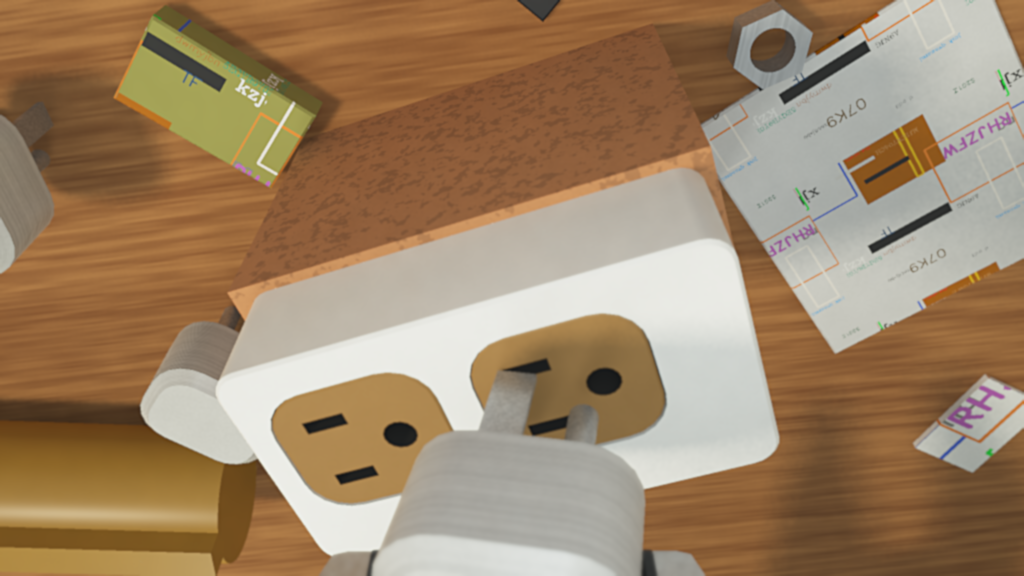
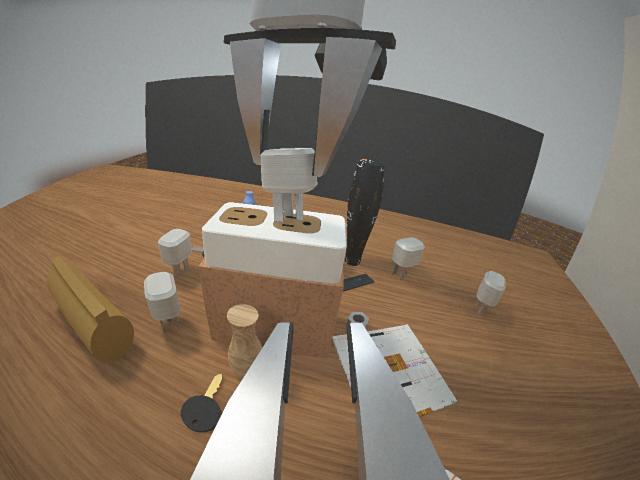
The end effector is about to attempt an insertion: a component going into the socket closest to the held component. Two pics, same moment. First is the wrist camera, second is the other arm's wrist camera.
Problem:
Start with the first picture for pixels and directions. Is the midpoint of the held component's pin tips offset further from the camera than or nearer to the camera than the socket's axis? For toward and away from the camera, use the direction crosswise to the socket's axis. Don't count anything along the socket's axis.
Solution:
Further
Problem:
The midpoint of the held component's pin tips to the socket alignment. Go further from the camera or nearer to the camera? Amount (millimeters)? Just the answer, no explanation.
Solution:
2.1 mm nearer
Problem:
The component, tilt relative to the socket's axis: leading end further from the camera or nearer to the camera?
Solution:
Further
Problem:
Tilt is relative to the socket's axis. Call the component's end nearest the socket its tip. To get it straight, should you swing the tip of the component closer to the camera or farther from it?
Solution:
closer
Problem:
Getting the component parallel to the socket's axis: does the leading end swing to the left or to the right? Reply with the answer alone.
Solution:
Left
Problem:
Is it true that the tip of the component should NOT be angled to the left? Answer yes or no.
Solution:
no
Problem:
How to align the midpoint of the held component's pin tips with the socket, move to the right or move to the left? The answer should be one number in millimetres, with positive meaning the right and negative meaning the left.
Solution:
3.7
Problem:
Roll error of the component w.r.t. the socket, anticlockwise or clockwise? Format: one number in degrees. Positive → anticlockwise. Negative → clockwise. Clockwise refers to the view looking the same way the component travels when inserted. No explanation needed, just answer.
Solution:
-18.8
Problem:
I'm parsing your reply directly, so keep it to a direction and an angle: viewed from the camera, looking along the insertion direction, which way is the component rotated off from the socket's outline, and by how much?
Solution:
clockwise 18.8°
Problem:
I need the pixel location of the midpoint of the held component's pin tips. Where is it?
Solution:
[548, 410]
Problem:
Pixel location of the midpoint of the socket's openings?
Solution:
[569, 390]
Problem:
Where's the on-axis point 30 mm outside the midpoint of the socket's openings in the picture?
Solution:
[582, 536]
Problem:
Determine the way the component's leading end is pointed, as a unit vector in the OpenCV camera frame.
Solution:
[0.17, -0.48, 0.86]
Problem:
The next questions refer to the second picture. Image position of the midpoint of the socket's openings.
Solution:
[297, 222]
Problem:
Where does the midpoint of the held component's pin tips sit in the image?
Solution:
[291, 219]
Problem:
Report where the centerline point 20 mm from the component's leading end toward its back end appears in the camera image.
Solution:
[289, 188]
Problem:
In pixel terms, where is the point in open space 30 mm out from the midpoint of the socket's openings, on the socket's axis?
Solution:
[302, 176]
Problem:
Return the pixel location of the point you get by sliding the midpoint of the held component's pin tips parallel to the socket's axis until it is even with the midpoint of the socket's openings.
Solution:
[291, 222]
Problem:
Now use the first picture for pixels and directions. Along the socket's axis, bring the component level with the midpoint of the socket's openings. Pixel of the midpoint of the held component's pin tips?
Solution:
[547, 402]
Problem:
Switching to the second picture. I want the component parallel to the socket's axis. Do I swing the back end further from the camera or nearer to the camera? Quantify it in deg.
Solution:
7.7 degrees nearer
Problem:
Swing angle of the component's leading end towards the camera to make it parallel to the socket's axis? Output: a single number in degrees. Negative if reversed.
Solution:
-7.7
